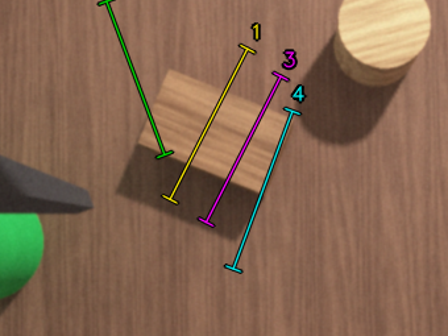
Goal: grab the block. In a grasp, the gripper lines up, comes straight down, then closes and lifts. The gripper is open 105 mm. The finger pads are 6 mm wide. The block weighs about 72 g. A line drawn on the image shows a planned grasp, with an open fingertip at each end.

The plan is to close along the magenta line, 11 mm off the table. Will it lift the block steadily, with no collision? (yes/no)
yes
